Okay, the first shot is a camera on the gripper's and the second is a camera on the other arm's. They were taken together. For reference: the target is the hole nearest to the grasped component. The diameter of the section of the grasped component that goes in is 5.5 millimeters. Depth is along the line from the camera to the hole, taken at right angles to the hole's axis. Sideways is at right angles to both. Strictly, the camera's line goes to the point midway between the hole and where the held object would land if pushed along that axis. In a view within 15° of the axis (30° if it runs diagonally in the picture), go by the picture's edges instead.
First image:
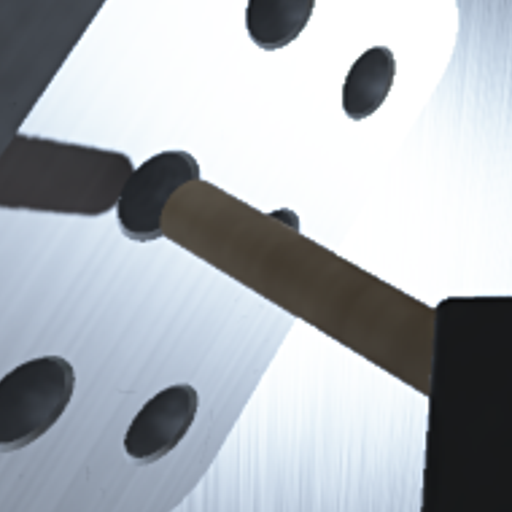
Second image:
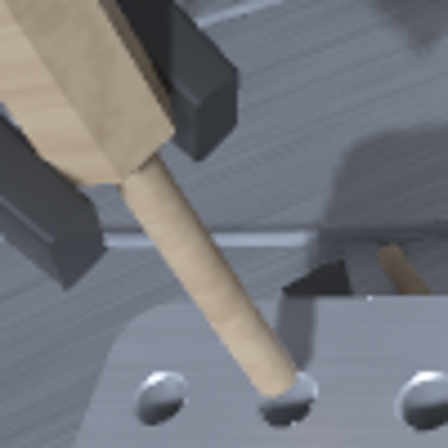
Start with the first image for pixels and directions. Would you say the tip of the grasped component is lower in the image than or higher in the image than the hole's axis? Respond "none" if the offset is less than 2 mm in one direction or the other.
none
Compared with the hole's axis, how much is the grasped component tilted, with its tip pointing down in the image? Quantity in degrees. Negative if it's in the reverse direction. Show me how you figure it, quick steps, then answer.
Tip at (188, 210)
20 mm back along its center line: (377, 320)
If it were straight, that would be at (376, 321)
The difference has a component of 1.6 px up in the image
At about 14.29 px/mm, that's 1.6 / 14.29 = 0.1 mm
Its back end leans asin(0.1 / 20) = 0° that way
Answer: 0
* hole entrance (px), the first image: (160, 195)
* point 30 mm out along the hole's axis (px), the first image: (444, 365)
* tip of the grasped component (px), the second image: (276, 377)
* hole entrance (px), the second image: (286, 399)
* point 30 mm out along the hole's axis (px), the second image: (177, 244)
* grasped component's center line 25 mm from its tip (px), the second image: (187, 245)
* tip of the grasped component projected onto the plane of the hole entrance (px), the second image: (289, 394)
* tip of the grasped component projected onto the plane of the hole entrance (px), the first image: (156, 190)
